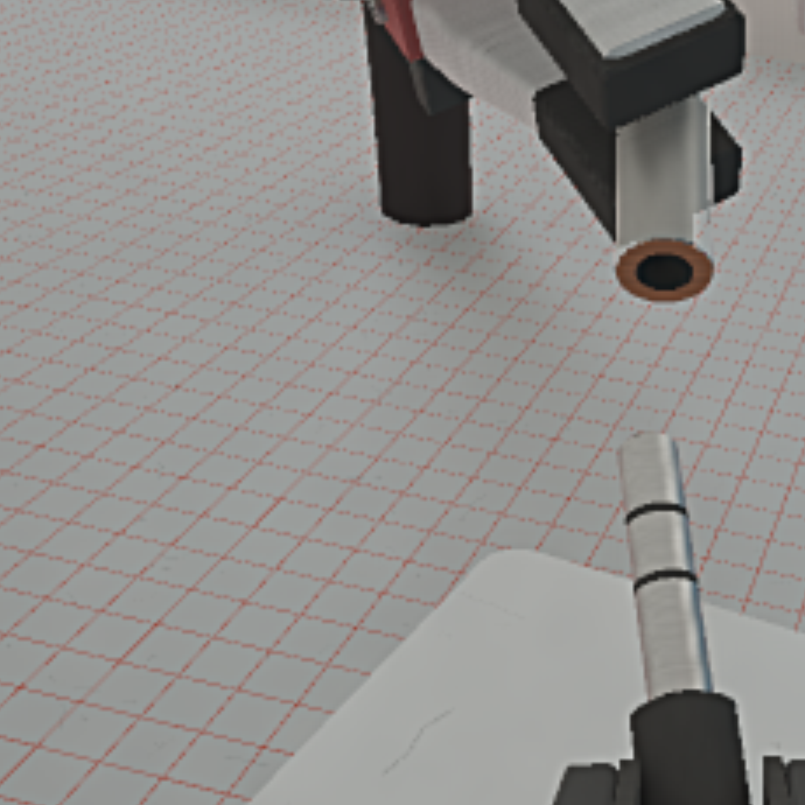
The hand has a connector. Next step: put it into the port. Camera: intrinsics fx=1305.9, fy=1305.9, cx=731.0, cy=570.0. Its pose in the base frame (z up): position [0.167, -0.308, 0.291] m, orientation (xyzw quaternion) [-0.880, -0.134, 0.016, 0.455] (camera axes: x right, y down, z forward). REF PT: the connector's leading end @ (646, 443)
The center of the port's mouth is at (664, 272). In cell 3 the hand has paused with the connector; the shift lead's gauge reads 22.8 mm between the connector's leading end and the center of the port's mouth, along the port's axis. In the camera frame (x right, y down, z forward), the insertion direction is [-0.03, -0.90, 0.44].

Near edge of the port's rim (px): (664, 253)
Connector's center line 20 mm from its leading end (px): (670, 616)
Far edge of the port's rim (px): (664, 290)
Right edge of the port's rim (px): (693, 272)
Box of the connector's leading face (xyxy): [625, 431, 667, 454]
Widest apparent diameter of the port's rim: 59 px
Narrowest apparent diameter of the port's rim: 37 px
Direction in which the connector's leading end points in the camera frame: [-0.14, -0.88, 0.45]
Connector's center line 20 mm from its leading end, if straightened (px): (646, 619)
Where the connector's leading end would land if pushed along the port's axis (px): (646, 267)

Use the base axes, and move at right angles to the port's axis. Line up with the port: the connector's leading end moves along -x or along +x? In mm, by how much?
1.8 mm +x

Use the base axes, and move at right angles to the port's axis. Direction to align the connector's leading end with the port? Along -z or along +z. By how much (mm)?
0.6 mm -z

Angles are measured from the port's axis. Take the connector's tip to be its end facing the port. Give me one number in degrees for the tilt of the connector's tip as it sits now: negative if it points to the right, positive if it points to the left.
+6.6°

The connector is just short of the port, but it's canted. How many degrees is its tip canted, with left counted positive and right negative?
+6.6°

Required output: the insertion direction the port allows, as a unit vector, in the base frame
[-0.29, 0.84, 0.47]

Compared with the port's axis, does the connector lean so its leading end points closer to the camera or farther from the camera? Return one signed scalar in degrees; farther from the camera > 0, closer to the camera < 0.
+1.4

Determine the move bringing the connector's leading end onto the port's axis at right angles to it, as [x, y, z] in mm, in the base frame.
[1.8, 1.0, -0.6]

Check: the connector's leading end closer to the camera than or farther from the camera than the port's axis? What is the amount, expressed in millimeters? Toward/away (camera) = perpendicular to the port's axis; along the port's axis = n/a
0.8 mm closer
